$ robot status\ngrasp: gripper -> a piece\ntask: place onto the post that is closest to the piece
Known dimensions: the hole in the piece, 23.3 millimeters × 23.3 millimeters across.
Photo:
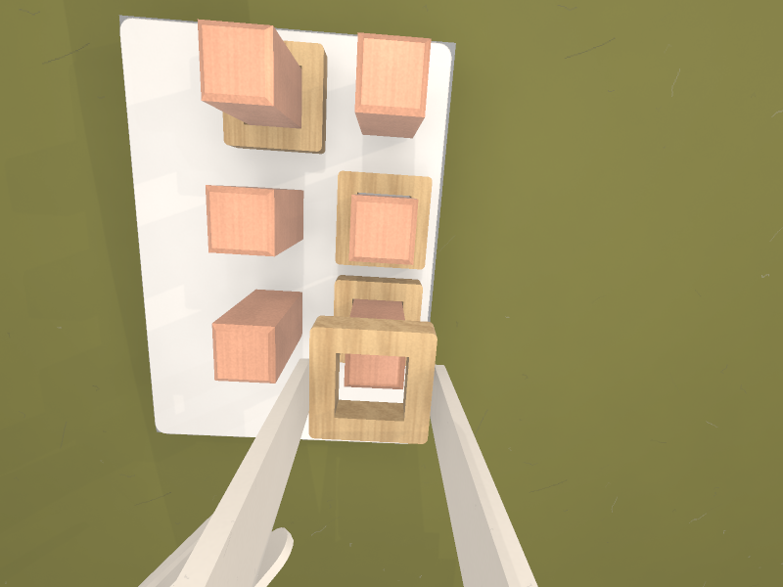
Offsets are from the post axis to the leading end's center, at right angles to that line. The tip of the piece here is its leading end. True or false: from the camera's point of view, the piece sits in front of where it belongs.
False
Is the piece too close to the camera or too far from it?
Too far
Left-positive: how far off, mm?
0.8 mm
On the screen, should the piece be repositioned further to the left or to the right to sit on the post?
It should be repositioned further to the right.
